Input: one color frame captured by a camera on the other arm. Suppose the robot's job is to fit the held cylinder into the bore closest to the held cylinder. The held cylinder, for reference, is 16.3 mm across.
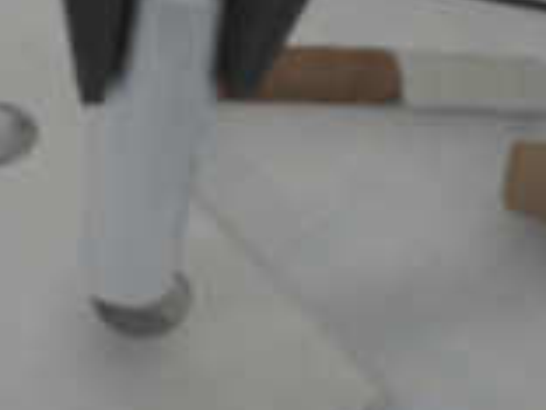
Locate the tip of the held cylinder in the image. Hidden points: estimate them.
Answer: (126, 273)
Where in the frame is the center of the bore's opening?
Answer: (142, 295)
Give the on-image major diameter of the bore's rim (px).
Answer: 100 px
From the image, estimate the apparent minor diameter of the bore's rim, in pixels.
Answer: 81 px
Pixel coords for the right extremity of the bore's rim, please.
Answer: (191, 298)
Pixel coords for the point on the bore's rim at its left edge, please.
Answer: (92, 292)
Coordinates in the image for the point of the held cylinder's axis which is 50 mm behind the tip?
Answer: (162, 36)
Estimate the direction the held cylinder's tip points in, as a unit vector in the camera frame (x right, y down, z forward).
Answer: [-0.08, 0.61, 0.79]
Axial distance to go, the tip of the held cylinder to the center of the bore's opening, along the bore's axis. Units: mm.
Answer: 7.5 mm
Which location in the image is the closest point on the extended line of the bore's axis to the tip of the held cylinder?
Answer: (143, 269)
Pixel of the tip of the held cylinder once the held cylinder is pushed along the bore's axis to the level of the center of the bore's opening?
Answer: (124, 299)
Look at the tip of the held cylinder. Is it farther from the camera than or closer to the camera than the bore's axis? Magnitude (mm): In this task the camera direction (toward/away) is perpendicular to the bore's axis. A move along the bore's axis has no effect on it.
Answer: Closer, 1.0 mm
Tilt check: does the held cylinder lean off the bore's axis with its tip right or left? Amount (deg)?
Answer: Left, 4°
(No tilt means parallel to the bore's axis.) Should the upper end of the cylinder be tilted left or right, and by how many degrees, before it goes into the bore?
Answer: Left, 4 degrees
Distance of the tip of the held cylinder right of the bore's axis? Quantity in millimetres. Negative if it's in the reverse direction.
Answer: -2.9
